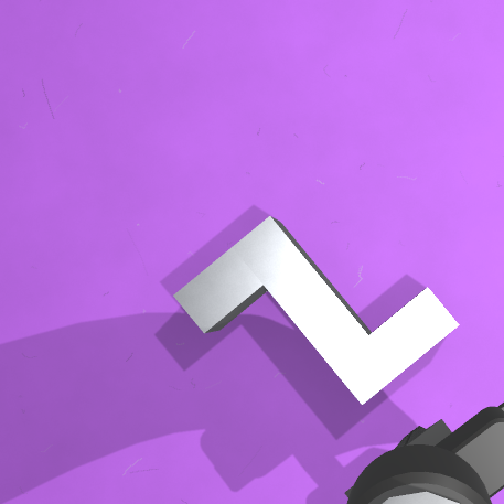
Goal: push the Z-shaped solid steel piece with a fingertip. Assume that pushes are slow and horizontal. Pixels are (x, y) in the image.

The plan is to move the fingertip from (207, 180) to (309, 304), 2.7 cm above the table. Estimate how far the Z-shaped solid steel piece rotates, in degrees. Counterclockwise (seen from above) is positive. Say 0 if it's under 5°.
0

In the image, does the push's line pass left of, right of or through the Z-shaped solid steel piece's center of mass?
Through it

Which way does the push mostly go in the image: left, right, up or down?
down
